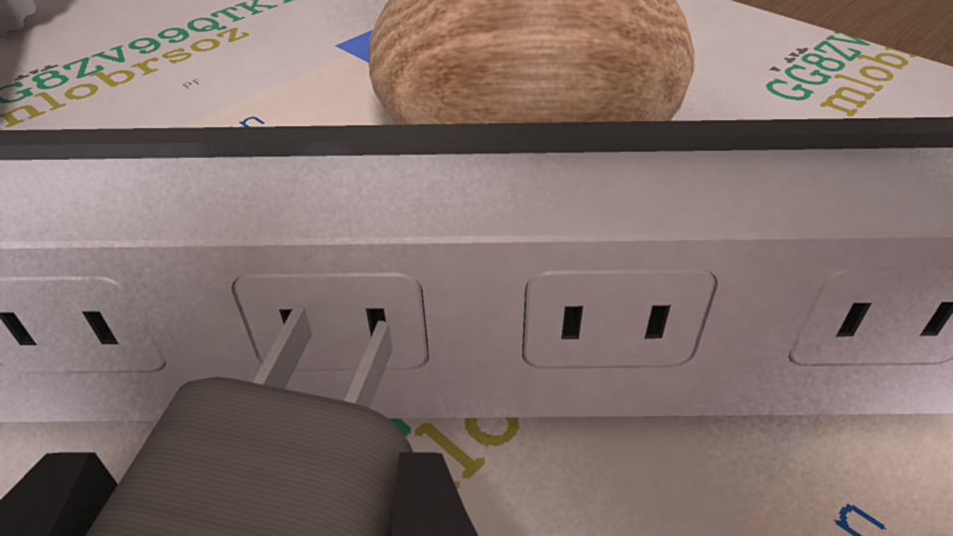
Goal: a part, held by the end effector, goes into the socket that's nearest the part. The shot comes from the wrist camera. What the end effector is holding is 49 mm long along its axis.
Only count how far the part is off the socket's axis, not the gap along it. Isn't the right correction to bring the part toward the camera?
No

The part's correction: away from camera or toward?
Away from the camera.

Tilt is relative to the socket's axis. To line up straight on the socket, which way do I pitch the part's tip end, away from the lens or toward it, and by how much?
Away from the lens, 6°

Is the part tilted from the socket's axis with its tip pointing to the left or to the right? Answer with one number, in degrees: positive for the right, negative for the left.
12

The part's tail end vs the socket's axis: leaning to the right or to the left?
left

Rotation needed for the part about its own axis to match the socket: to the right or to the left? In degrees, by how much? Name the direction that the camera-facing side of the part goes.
left, 1 degree

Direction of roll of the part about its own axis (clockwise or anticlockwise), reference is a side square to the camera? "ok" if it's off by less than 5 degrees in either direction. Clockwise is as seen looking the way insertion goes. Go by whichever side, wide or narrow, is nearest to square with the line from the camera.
anticlockwise

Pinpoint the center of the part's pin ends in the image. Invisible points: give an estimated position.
(345, 326)

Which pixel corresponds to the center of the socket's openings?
(335, 325)

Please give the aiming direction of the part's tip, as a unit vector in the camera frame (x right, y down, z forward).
[0.23, -0.70, 0.68]

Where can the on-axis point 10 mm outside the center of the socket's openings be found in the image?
(324, 379)

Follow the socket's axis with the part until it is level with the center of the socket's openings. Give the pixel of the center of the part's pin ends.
(346, 317)

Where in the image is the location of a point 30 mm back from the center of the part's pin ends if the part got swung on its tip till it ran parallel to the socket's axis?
(308, 523)

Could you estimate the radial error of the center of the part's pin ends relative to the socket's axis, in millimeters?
2.7 mm
